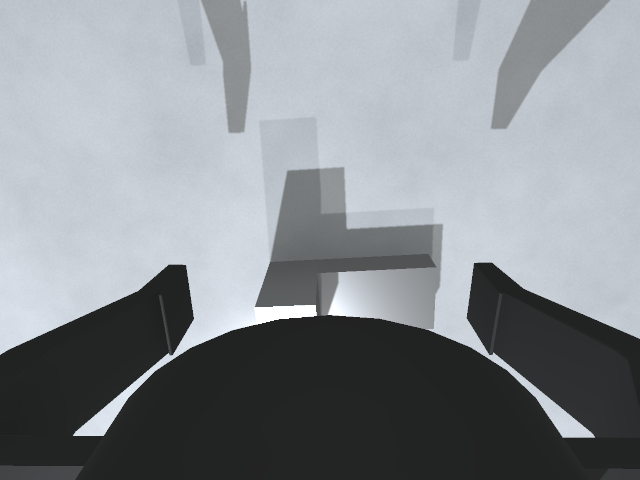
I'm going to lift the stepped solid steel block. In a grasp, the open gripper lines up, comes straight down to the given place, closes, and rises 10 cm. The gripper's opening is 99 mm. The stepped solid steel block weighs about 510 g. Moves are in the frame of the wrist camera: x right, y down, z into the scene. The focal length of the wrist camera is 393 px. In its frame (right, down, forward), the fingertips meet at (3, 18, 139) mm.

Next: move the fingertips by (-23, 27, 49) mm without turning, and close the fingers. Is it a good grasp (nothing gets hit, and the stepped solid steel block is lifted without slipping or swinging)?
Yes.

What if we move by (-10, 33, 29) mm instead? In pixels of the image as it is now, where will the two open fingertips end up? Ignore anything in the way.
(189, 360) and (420, 360)
